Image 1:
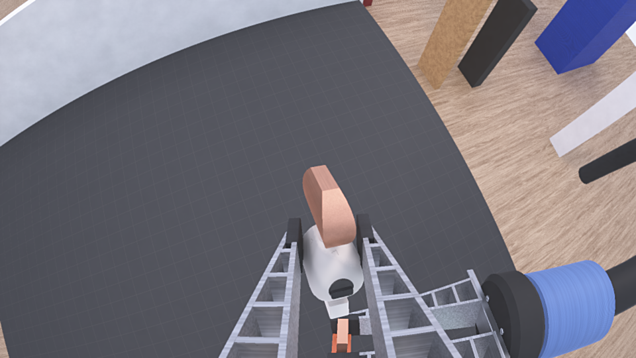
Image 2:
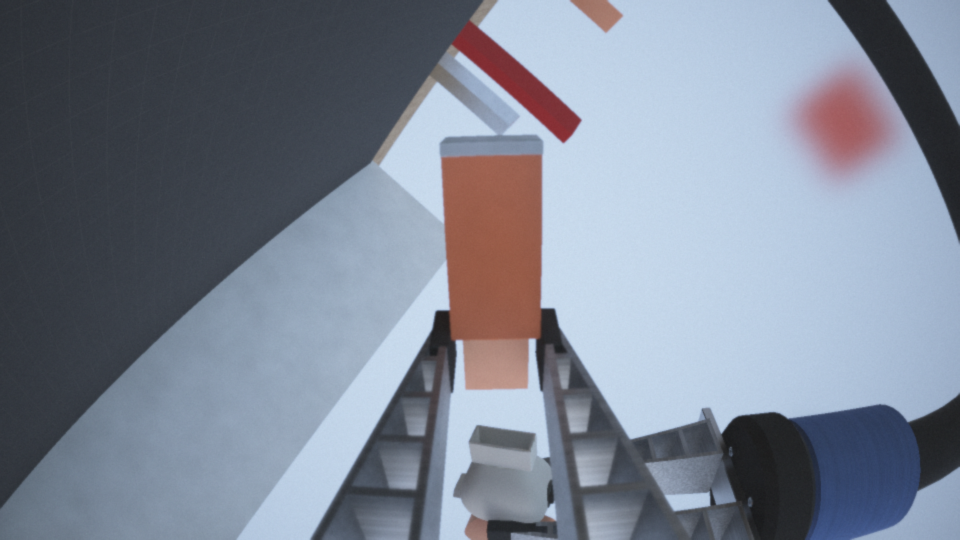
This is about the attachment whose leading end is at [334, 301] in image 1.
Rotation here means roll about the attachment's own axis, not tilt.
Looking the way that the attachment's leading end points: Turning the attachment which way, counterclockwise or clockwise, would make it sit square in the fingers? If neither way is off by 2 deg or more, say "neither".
clockwise
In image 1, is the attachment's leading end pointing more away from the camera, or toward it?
away
